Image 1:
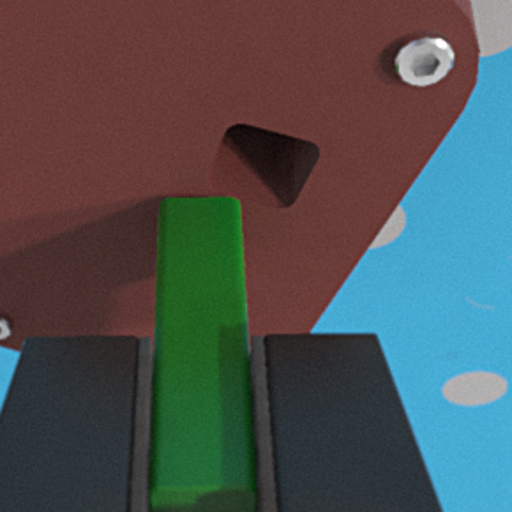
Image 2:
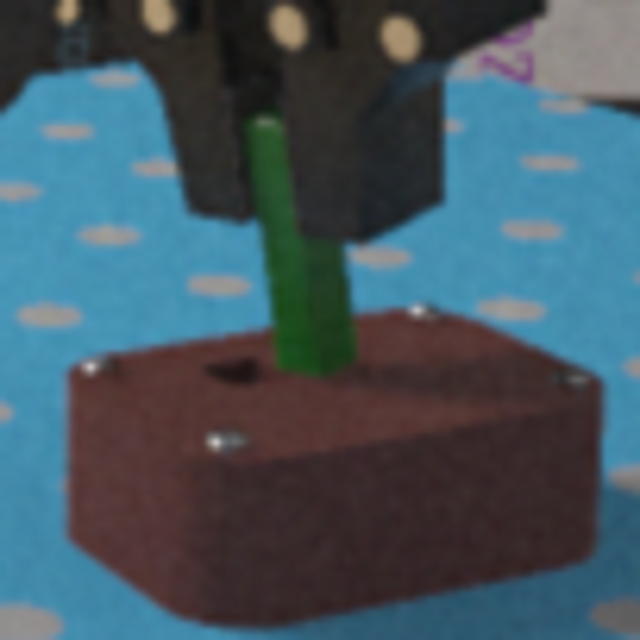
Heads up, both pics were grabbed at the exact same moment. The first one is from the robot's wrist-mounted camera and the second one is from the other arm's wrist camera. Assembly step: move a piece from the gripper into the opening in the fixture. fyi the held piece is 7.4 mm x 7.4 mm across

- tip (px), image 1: [199, 228]
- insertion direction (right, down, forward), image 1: [0.06, -0.82, 0.57]
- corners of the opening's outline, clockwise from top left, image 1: [230, 119], [326, 145], [289, 211], [201, 189]
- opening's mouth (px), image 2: [244, 372]
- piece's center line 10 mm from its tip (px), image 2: [308, 284]
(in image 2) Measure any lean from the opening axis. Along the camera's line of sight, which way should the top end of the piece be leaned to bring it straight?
Away from the camera
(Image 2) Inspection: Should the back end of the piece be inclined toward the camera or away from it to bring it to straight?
The back end should be inclined 4° away from the camera.
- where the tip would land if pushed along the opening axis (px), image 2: [318, 370]
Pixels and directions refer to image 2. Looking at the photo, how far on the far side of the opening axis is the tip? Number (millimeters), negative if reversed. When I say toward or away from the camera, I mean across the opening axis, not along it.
2
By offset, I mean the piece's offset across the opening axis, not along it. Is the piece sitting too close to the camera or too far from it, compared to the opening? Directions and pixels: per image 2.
Too far
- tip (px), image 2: [318, 363]
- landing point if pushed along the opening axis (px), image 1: [200, 221]
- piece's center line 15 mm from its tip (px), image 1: [201, 347]
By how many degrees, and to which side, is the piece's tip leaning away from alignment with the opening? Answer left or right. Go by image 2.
8 degrees, right
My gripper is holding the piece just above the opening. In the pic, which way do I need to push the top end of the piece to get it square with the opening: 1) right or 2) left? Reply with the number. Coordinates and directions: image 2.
1
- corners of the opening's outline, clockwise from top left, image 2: [194, 366], [255, 356], [294, 378], [232, 388]
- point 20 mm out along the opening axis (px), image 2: [248, 208]
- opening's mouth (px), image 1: [261, 168]
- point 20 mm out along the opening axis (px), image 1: [255, 360]
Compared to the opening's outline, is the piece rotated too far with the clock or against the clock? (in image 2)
against
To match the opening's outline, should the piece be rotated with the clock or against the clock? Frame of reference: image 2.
with
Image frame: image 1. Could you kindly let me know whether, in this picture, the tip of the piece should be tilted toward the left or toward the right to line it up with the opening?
The tip should be tilted toward the right.
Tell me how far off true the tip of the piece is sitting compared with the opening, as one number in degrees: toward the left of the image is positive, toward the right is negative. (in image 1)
4°
